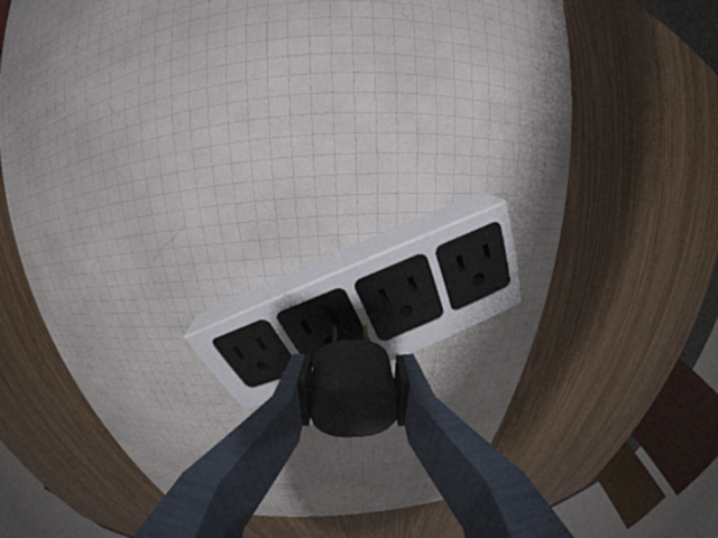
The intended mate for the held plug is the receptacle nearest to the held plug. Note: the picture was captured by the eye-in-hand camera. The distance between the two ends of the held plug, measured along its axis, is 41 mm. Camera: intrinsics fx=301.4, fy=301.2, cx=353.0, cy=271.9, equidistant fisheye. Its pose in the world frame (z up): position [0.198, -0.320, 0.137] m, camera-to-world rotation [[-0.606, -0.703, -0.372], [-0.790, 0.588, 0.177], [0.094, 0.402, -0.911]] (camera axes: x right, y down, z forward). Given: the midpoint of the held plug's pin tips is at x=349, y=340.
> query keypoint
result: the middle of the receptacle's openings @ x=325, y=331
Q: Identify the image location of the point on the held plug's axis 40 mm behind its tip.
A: x=354, y=413
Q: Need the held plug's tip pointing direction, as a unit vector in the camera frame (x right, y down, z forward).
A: [-0.05, -0.44, 0.90]
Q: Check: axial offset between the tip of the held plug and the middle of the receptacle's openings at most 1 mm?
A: yes
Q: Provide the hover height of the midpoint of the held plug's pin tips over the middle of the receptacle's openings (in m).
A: 0.0005 m
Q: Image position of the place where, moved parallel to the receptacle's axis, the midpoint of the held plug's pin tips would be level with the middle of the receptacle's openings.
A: x=349, y=339
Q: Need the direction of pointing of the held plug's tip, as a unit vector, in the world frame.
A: [0.00, -0.06, -1.00]
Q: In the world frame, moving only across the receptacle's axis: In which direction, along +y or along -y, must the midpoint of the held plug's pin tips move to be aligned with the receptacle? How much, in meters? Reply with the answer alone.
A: +y, 0.0053 m
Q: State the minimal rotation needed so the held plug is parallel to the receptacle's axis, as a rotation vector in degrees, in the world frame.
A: [3, 0, 0]
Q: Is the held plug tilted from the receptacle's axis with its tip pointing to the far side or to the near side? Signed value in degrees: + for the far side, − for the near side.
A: -2
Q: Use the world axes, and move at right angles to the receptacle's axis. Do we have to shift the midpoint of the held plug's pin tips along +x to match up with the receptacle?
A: yes
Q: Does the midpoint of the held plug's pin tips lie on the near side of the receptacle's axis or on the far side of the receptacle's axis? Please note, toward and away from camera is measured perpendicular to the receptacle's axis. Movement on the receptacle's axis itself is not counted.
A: far side
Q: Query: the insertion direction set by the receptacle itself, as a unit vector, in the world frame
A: [0.00, 0.00, -1.00]
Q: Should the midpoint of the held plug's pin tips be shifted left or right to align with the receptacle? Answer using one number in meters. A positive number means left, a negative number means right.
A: +0.0102
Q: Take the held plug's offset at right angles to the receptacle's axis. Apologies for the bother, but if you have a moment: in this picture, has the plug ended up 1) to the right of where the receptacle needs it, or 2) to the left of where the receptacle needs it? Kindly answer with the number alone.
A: 1
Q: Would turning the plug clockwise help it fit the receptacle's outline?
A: No.
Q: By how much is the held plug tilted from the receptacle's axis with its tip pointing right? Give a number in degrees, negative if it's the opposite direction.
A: +3
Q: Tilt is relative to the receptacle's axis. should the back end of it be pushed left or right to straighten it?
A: right
